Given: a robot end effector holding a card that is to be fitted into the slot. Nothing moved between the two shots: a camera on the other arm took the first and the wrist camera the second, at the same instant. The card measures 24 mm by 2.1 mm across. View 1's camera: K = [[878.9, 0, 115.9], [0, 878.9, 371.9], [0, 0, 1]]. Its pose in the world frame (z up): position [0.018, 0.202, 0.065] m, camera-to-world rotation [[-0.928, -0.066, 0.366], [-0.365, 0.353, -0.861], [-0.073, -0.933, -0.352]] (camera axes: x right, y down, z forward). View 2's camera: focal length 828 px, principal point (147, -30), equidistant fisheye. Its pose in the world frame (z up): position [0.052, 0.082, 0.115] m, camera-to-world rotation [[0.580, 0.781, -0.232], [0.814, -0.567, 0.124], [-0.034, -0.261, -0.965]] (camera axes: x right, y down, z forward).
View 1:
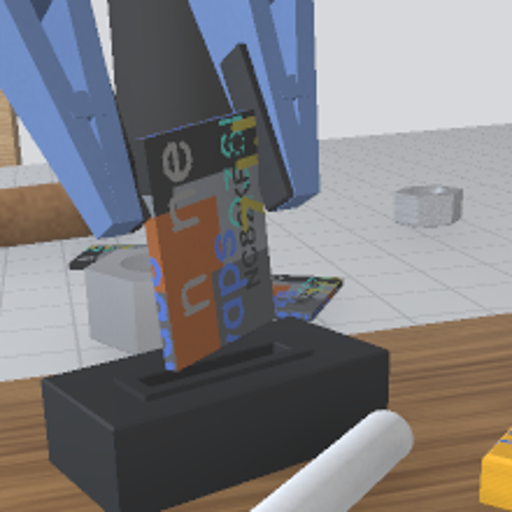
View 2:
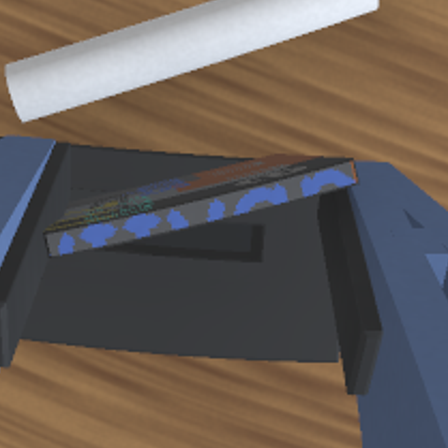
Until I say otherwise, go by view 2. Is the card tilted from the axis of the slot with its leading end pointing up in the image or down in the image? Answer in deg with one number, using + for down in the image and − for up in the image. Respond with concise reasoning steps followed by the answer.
Leading end at (175, 187)
30 mm back along its center line: (202, 208)
If it were straight, that would be at (175, 187)
The difference has a component of 21.5 px down in the image
At about 12.92 px/mm, that's 21.5 / 12.92 = 1.7 mm
Its back end leans asin(1.7 / 30) = 3° that way, so its leading end points up in the image
Answer: -3

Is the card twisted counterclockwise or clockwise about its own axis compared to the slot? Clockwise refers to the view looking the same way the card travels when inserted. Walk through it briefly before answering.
Across its leading end, its midline runs from (70, 210) to (278, 162)
Matched to the slot, that would run from (68, 178) to (280, 194)
So it's rolled about 18° counterclockwise
Answer: Counterclockwise

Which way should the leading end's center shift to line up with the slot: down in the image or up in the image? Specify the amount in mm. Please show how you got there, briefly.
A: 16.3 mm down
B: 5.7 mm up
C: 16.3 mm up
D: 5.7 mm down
Leading end at (175, 187), slot at (151, 235)
Gap along the axis ≈ 5.4 mm
Pushed straight in, it lands at (175, 187)
Its miss has a component of 47.7 px up in the image
Scale that way ≈ 8.3 px/mm
Offset = 47.7 / 8.3 = 5.7 mm
Answer: D

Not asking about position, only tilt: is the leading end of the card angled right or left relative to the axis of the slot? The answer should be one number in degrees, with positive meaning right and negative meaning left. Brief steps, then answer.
Leading end at (175, 187)
30 mm back along its center line: (202, 208)
If it were straight, that would be at (175, 187)
The difference has a component of 26.9 px right
At about 13.14 px/mm, that's 26.9 / 13.14 = 2.0 mm
Its back end leans asin(2.0 / 30) = 4° that way, so its leading end points left
Answer: -4

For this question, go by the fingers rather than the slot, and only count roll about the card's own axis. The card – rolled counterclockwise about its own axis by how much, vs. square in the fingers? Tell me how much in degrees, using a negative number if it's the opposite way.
18

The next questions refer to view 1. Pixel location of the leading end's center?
(224, 343)

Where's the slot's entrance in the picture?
(215, 363)

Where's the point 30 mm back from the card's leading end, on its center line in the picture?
(198, 138)

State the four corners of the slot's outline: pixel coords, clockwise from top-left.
(137, 378), (273, 342), (290, 348), (151, 386)

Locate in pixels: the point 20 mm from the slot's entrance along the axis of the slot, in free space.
(211, 238)

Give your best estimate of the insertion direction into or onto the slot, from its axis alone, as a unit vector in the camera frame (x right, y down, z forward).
[0.07, 0.93, 0.35]

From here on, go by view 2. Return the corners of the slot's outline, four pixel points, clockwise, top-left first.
(43, 207), (262, 225), (259, 260), (40, 241)

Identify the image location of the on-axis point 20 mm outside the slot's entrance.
(144, 247)

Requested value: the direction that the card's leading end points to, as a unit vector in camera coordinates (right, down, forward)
[-0.03, 0.21, 0.98]

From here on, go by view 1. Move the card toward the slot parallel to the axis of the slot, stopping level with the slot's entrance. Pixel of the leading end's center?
(225, 377)
